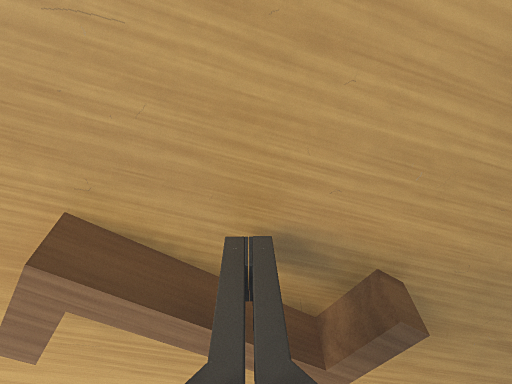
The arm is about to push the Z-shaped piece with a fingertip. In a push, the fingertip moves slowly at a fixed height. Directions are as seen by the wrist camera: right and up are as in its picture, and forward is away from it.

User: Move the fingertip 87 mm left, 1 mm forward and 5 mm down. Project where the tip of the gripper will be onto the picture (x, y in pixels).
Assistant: (34, 267)

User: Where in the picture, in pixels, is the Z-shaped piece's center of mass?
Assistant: (213, 315)

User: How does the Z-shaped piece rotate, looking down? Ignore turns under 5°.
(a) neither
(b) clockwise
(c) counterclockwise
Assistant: c

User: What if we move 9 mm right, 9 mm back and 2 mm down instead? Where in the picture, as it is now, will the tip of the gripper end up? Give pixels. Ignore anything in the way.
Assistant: (272, 264)

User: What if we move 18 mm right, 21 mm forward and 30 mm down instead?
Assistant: (288, 310)

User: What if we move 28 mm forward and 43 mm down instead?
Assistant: (249, 331)

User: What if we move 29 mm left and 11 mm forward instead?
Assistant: (182, 250)

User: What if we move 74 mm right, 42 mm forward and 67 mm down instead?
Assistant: (389, 365)

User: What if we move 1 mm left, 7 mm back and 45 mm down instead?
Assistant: (246, 376)

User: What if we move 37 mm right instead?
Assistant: (339, 255)
